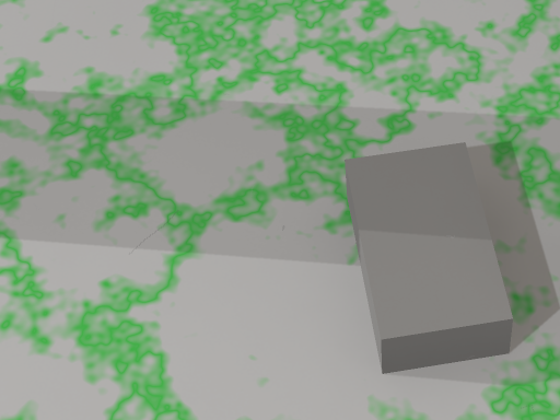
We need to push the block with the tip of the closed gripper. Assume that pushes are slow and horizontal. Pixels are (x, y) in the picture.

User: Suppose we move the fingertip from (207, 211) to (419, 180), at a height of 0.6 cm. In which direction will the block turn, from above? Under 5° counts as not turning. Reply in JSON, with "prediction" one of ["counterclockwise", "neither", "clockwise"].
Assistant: {"prediction": "clockwise"}
